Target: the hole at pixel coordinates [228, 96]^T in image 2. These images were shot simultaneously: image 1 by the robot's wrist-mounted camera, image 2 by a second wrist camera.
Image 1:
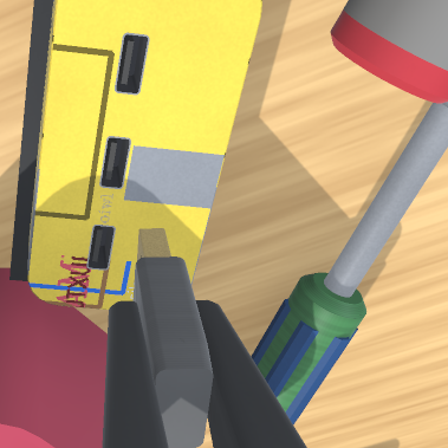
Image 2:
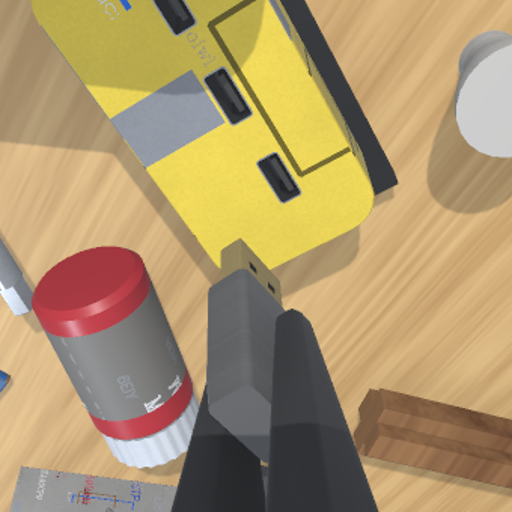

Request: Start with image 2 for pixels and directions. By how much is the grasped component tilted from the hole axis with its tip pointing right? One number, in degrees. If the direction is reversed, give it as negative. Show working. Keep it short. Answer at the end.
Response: Tip at [250, 266]
30 mm back along its center line: [256, 379]
If it were straight, that would be at [256, 379]
The difference has a component of 0.0 px right
At about 6.72 px/mm, that's 0.0 / 6.72 = 0.0 mm
Its back end leans asin(0.0 / 30) = 0° that way
Answer: 0
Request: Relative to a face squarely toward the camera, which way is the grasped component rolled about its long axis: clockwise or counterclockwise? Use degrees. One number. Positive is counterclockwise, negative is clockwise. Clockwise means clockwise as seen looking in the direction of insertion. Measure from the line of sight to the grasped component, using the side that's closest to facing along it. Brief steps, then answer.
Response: Across its tip, its midline runs from [240, 272] to [260, 259]
Square to the camera, that would run from [238, 266] to [263, 265]
So it's rolled about 34° counterclockwise
Answer: 34
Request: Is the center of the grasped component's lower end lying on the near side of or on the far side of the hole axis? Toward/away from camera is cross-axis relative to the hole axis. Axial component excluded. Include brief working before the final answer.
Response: Image 2: tip at [250, 266], hole at [228, 96]
Image 1: tip at [149, 257], hole at [115, 163]
Let g be the gap along the axis, d the offset away from image 2's camera, and s the offset to the right in image 2
s ≈ 3.3 mm
In image 2 it looks 28.8 mm out along the axis: 0.38 g + 0.92 d - 0.02 s = 28.8
In image 1 it looks 17.2 mm out along the axis: 0.43 g - 0.62 d - 0.66 s = 17.2
Solving: g = 56.6 mm, d = 8.0 mm
Answer: Far side
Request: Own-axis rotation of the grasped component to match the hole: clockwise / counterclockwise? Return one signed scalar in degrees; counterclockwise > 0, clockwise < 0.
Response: -7
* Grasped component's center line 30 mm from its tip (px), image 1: [171, 364]
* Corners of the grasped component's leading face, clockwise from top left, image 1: [138, 227], [164, 227], [159, 285], [135, 285]
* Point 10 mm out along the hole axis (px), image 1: [118, 181]
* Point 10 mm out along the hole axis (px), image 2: [228, 115]
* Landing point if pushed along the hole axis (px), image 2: [243, 128]
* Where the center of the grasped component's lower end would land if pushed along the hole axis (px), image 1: [123, 130]
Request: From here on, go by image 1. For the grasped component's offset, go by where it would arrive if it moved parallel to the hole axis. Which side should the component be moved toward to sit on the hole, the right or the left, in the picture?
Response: left
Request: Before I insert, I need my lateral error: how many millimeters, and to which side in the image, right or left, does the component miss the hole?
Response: 3.5 mm, right
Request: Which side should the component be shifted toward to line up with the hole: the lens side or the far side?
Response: the far side
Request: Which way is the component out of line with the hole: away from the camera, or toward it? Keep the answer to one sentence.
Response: It is out of line toward the camera.
